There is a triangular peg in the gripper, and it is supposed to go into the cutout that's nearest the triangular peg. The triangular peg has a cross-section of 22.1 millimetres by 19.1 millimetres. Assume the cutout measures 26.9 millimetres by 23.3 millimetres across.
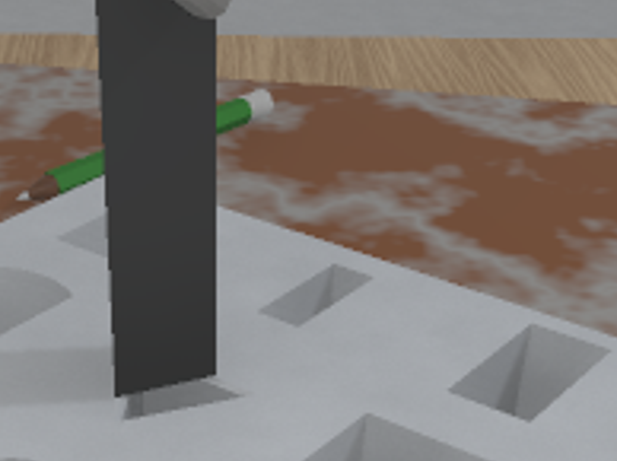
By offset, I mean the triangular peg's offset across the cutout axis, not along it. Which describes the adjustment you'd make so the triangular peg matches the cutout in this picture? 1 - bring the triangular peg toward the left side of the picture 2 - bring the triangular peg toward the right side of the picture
2
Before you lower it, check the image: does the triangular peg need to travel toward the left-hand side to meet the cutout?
No
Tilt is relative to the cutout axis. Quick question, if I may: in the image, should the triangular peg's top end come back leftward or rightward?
It should come back 2° rightward.
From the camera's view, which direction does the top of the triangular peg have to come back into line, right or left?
Right
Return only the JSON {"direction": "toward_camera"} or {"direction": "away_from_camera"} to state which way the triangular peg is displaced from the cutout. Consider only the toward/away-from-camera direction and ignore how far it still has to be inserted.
{"direction": "away_from_camera"}
